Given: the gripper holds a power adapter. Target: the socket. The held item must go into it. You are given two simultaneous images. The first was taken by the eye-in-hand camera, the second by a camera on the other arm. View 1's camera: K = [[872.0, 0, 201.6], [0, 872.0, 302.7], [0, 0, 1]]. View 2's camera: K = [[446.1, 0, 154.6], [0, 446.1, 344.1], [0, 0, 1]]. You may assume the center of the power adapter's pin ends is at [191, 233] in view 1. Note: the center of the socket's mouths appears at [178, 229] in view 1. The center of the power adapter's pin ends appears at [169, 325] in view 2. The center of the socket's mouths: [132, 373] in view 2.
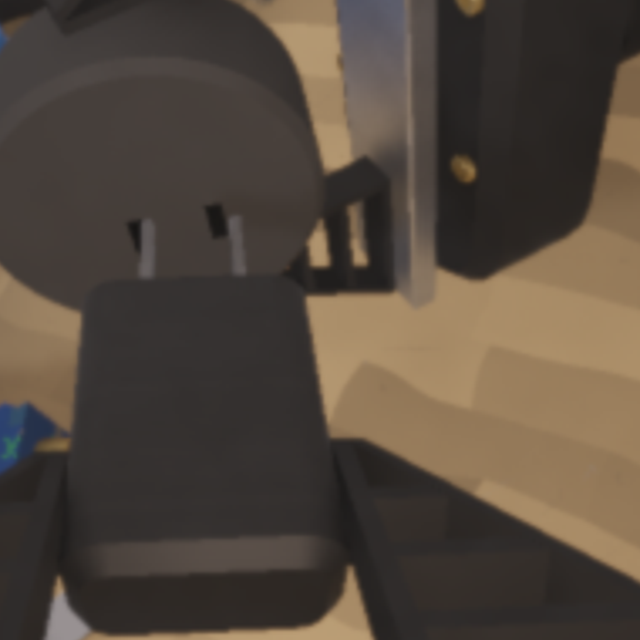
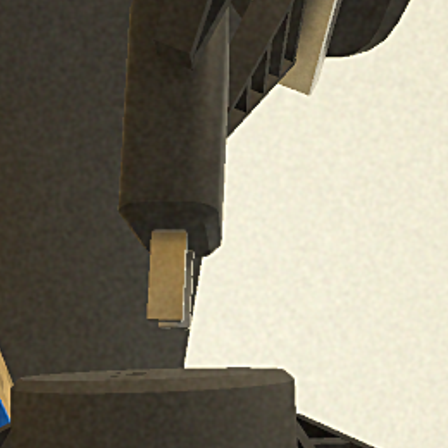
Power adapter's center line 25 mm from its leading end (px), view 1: [196, 360]
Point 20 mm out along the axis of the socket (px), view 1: [186, 325]
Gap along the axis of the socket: 9 mm

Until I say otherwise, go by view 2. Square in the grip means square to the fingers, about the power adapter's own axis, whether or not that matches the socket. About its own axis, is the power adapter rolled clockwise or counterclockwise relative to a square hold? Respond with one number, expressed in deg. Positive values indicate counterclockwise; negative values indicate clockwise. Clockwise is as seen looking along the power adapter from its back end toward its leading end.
0.0

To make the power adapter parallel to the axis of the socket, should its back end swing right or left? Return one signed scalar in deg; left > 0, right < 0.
4.9

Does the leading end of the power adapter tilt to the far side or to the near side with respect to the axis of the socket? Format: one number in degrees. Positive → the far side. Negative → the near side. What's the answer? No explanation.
-1.6

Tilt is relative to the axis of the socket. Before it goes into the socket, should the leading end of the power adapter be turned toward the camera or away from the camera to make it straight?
away
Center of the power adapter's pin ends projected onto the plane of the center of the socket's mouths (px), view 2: [171, 373]
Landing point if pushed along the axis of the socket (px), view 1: [187, 191]
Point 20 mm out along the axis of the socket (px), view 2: [129, 273]

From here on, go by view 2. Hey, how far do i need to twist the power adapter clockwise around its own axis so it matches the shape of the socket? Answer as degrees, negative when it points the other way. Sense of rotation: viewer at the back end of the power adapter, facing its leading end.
-10.4

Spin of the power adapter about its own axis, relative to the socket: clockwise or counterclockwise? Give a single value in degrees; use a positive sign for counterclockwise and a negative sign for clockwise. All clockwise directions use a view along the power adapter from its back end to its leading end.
-10.4
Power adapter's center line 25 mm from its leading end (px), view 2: [176, 198]

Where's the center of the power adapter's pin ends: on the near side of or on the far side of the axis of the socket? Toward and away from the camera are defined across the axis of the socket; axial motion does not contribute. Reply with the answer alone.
Near side

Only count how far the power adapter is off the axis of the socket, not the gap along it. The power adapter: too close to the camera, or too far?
Too close
